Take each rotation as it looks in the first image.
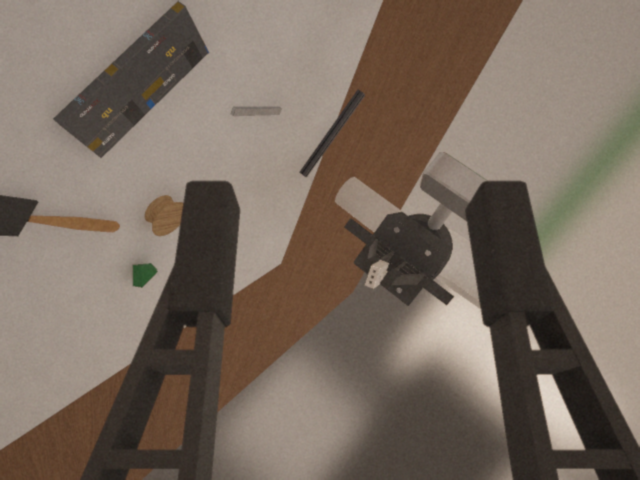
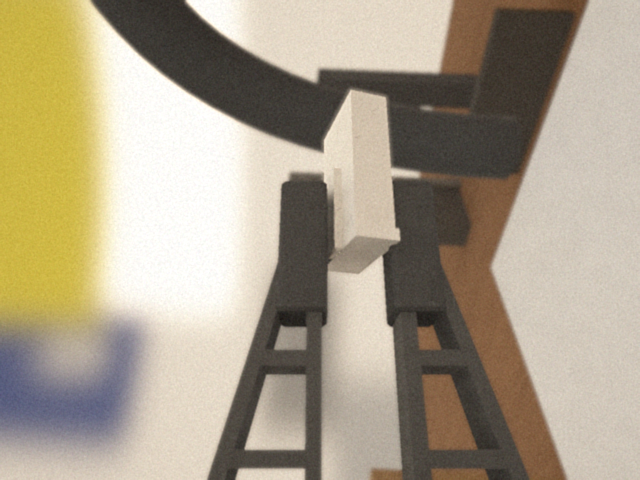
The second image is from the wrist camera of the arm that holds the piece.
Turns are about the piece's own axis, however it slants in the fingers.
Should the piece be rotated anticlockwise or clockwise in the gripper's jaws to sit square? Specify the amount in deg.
Clockwise, 17°
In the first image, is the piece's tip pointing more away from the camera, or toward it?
Toward
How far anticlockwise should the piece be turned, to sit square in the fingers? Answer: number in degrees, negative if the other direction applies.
-17
